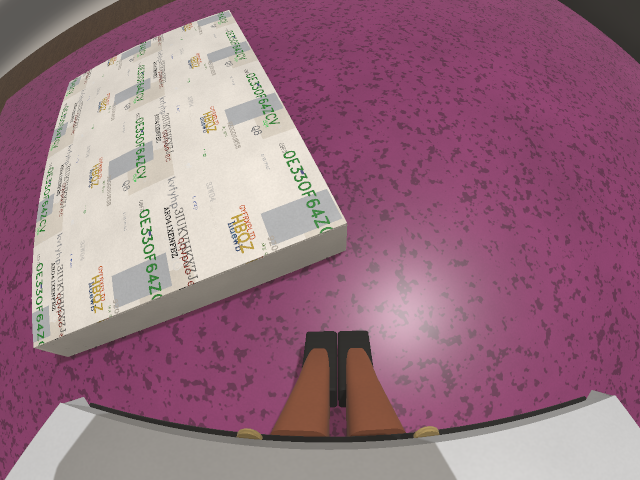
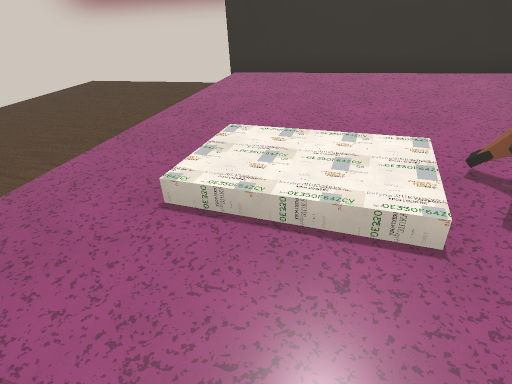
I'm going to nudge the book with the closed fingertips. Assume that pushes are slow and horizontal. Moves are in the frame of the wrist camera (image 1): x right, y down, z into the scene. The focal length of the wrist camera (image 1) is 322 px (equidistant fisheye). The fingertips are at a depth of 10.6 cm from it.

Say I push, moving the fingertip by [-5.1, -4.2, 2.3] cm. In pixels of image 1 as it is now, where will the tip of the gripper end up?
[211, 221]

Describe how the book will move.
It slides along with almost no turn.
